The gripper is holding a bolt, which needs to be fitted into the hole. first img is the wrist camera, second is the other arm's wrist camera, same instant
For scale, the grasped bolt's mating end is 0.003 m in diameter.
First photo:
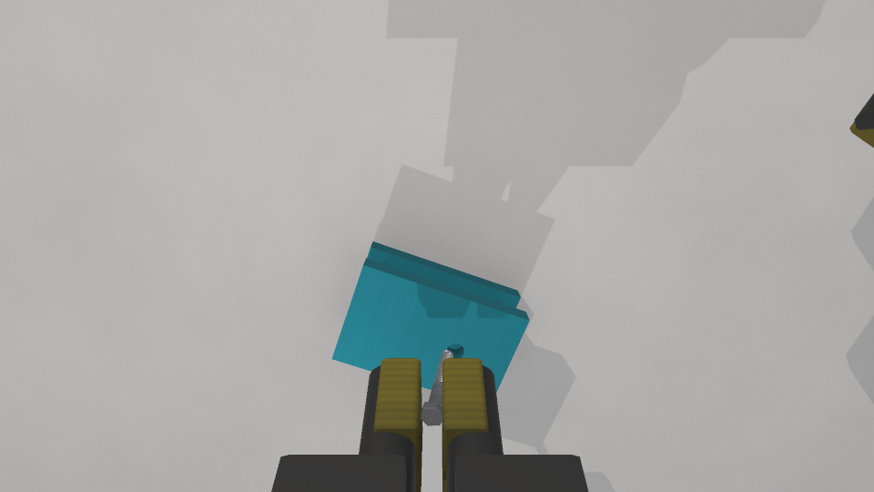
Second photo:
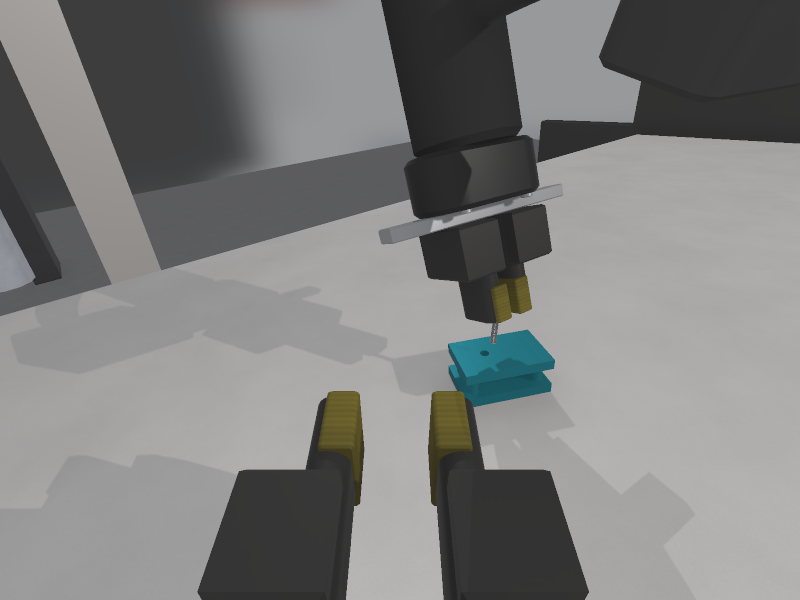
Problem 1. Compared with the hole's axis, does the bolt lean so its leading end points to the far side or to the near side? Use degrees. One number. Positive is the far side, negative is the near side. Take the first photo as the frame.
-3.6
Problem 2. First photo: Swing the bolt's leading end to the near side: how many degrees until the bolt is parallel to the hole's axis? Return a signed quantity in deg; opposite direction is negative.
-3.6
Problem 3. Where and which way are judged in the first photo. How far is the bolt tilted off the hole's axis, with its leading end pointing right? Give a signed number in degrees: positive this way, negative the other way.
9.8
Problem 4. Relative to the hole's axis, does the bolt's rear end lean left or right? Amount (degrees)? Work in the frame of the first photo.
9.8 degrees left
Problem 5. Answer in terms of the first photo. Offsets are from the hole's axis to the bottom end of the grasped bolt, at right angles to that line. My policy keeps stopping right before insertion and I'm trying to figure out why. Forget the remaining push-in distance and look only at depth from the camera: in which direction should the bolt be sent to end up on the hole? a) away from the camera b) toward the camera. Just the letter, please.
a
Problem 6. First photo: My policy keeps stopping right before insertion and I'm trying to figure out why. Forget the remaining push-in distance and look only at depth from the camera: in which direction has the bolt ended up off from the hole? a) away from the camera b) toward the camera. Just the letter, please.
b
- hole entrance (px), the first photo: (455, 351)
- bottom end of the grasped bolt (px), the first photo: (447, 354)
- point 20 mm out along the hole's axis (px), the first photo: (458, 396)
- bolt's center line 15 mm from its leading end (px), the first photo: (437, 393)
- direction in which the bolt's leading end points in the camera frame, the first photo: [0.17, -0.37, 0.91]
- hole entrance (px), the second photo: (484, 353)
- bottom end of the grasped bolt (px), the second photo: (492, 342)
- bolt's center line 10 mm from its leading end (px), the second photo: (495, 323)
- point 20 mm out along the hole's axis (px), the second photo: (485, 319)
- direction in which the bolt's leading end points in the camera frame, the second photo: [-0.04, 0.94, 0.35]
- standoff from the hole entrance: 7.3 mm
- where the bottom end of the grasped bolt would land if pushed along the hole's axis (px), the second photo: (492, 354)
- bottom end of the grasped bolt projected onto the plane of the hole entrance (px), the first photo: (447, 340)
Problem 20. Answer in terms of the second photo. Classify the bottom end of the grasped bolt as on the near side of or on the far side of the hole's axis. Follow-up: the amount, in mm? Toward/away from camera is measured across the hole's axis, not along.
0.8 mm to the near side
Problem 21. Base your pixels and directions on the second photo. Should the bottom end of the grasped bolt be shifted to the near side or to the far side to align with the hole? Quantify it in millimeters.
0.8 mm to the far side
